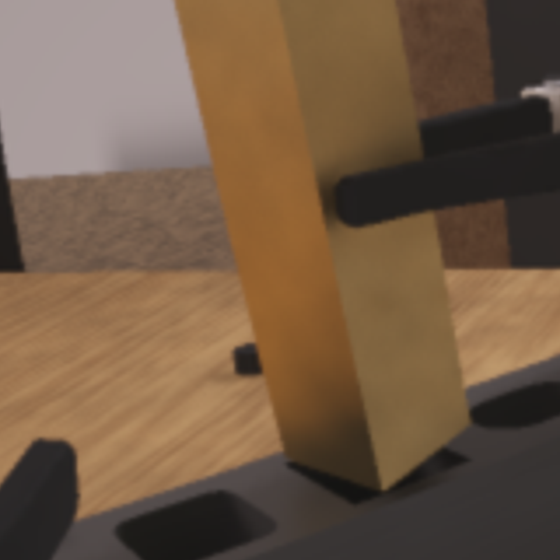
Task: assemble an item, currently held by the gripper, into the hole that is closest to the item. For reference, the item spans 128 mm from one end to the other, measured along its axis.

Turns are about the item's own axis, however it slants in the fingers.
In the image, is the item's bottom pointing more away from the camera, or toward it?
Away
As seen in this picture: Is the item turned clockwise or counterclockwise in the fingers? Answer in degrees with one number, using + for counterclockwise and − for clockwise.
13
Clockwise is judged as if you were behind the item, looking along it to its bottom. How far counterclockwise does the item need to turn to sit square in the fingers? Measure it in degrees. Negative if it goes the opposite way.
-13
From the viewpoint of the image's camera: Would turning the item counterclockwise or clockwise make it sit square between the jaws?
Clockwise
